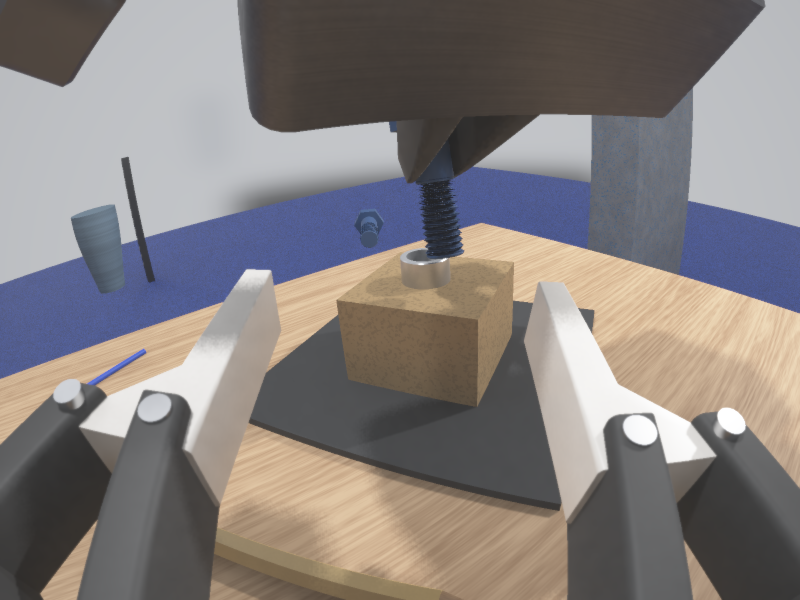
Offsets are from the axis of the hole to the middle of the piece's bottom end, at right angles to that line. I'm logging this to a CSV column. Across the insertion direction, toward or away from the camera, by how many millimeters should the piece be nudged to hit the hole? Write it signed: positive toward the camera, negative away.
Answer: -17.3
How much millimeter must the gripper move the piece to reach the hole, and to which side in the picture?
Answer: 8.8 mm to the left
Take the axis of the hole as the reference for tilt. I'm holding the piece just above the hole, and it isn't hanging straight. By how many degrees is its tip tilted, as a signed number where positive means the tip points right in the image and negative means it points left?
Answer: 5.2°
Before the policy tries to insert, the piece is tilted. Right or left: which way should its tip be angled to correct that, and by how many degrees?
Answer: Left, 5.2 degrees
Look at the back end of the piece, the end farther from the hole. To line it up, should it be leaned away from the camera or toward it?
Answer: Toward it
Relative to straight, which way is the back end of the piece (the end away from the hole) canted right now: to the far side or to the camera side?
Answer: Far side
